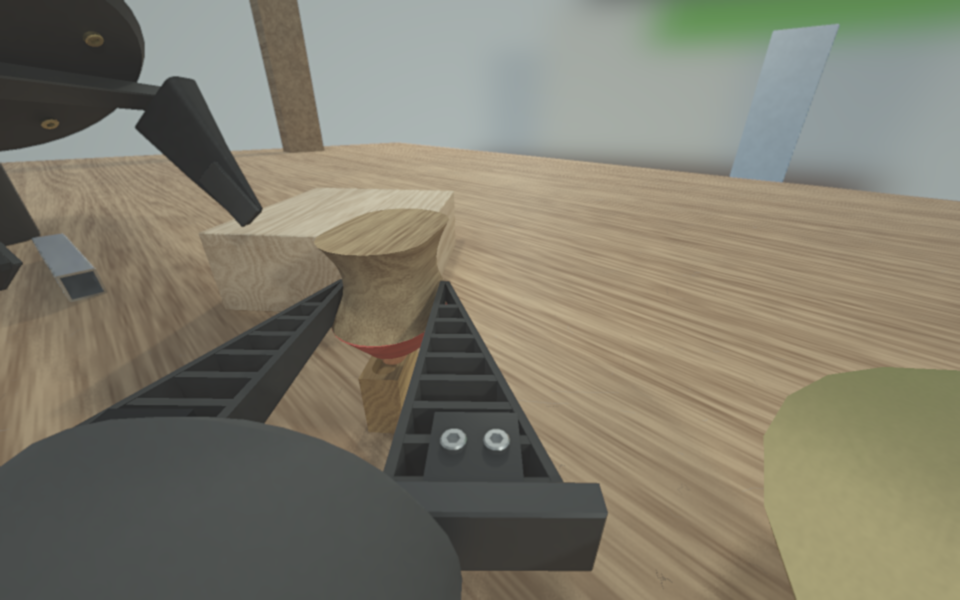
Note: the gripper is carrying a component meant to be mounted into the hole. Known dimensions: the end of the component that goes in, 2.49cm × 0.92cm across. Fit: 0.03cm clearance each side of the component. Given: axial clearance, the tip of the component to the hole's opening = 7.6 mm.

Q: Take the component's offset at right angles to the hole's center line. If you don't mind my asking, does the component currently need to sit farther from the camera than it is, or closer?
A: farther
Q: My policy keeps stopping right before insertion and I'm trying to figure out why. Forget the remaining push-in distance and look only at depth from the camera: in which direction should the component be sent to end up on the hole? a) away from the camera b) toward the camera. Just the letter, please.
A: a
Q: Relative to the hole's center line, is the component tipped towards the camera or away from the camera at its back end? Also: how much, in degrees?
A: 0°
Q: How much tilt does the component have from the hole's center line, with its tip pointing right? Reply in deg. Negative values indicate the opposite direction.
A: 0
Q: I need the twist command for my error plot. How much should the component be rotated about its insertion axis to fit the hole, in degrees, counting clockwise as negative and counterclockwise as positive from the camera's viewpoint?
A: 8°
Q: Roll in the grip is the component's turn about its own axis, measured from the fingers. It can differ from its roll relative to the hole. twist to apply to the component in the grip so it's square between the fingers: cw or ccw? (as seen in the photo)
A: ccw
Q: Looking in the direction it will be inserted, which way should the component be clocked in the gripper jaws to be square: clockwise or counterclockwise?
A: Counterclockwise
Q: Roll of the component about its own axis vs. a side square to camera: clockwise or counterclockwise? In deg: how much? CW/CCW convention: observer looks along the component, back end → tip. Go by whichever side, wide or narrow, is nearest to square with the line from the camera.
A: 27° clockwise
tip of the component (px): x=401, y=347
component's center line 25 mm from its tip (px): x=395, y=292
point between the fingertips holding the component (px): x=395, y=288
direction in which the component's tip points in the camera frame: [-0.02, 0.89, 0.46]
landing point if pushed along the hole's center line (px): x=403, y=362
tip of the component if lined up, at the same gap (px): x=387, y=341
